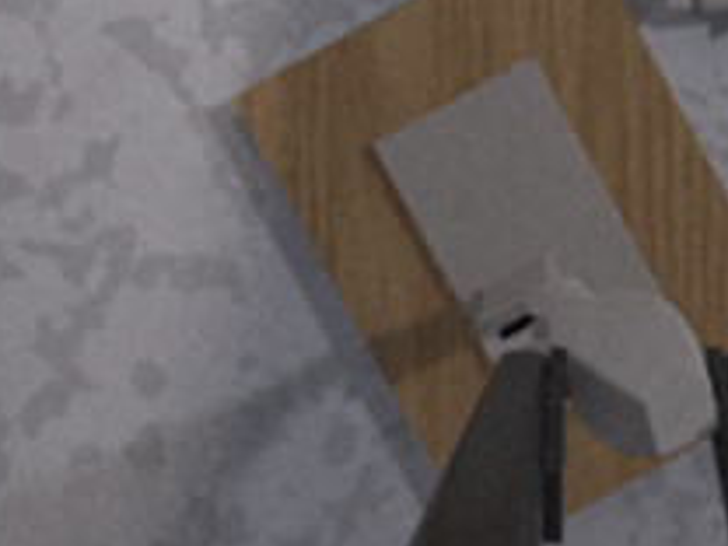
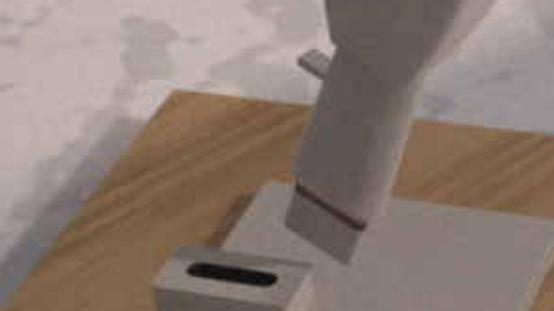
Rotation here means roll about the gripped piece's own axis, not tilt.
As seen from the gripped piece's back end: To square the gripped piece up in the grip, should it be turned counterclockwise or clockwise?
clockwise
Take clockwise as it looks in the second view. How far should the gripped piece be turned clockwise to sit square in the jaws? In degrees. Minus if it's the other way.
17
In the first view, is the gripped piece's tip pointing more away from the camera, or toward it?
away
